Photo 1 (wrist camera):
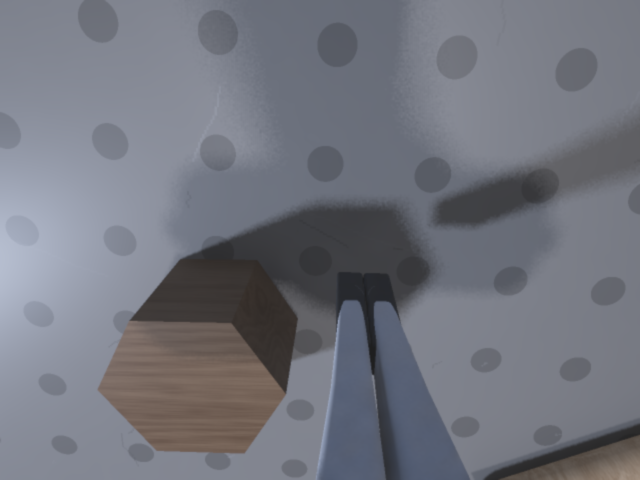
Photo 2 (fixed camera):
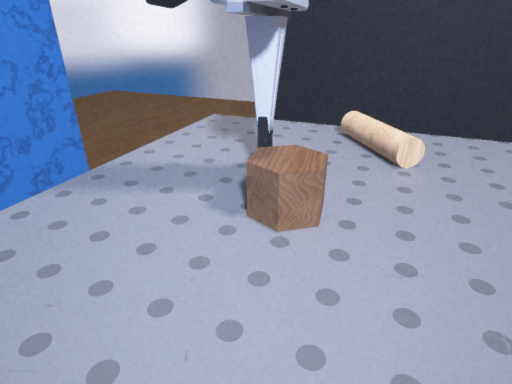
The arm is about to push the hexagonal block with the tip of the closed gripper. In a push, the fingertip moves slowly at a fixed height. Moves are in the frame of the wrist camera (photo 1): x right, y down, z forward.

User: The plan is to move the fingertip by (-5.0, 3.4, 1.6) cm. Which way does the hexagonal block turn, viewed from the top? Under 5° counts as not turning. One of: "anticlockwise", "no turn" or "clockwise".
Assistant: clockwise

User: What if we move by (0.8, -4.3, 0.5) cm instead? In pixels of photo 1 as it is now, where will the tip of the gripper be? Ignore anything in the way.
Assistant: (385, 151)
